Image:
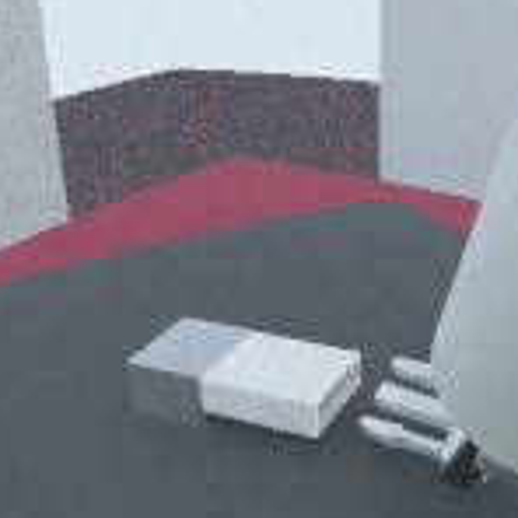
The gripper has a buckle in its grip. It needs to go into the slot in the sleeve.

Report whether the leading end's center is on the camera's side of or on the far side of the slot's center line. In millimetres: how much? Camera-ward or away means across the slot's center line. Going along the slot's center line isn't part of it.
Can't tell exactly from this view: probably between 8.0 mm to the camera's side and 7.0 mm to the far side. I'd look again from closer, or from another side.
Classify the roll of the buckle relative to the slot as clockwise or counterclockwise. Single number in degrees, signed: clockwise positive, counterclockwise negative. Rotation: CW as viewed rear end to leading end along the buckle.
-28
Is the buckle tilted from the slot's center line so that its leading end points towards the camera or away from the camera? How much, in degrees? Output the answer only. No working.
6° away
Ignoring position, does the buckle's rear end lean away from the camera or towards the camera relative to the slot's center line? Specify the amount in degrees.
6° towards
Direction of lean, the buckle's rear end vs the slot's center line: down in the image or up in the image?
Down
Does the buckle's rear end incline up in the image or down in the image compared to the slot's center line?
Down
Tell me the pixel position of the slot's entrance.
(339, 394)
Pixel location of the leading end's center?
(380, 394)
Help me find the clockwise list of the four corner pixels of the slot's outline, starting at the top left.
(358, 361), (357, 382), (320, 428), (319, 407)
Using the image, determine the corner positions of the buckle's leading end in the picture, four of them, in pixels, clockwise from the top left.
(396, 356), (399, 368), (363, 433), (359, 423)
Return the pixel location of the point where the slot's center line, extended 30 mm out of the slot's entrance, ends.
(424, 413)
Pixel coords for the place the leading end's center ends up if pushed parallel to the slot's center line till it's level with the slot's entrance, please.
(345, 386)
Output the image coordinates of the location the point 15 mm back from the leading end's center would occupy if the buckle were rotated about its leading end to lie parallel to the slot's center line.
(422, 404)
